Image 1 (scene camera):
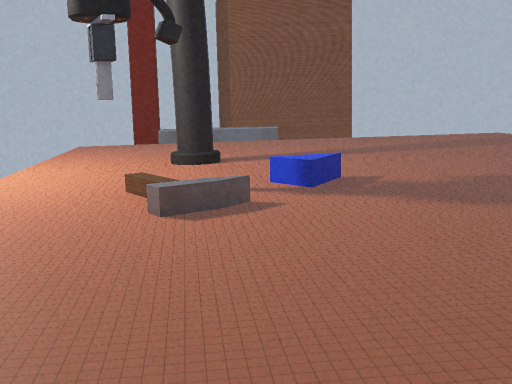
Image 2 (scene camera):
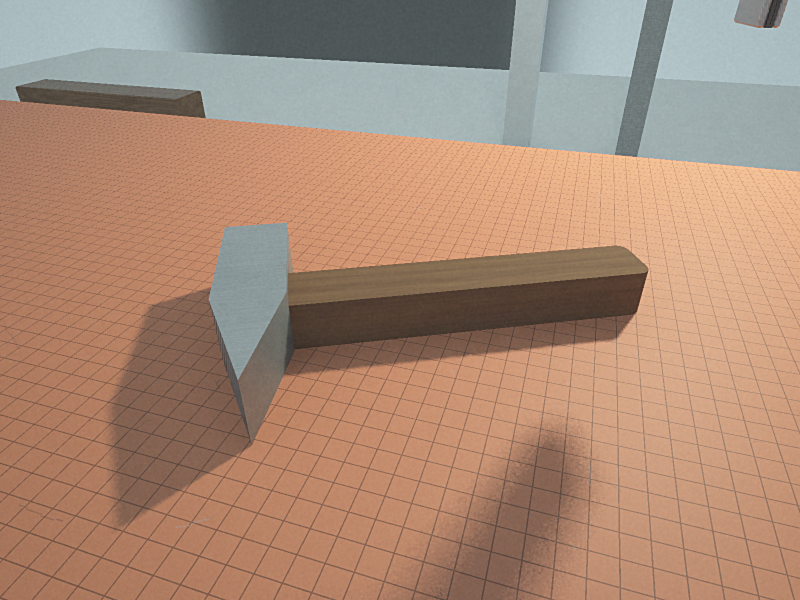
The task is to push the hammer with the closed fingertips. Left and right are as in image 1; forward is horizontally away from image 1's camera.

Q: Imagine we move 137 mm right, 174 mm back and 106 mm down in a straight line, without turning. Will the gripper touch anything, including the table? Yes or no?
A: Yes
